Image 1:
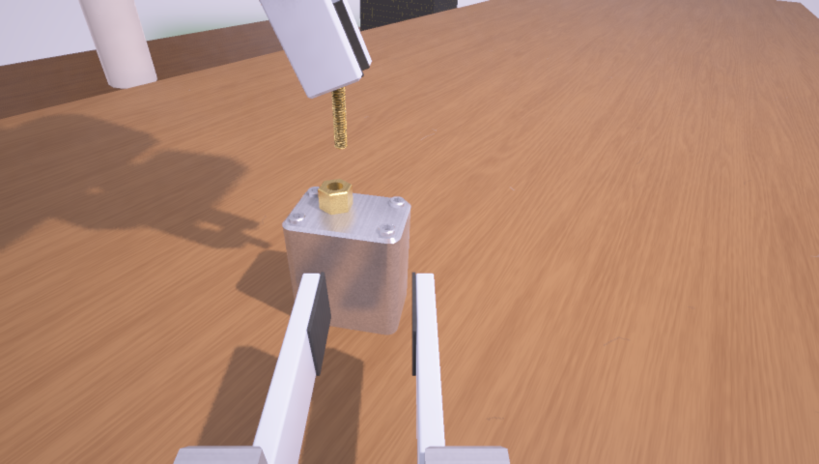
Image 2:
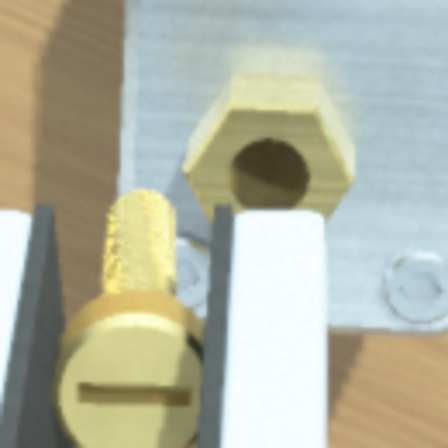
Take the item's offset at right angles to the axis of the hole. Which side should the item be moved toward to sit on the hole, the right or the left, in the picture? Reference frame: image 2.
right
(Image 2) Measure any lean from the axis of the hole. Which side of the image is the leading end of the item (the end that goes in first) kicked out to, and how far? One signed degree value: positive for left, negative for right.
4°
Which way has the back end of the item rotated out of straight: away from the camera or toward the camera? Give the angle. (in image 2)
Toward the camera, 2°
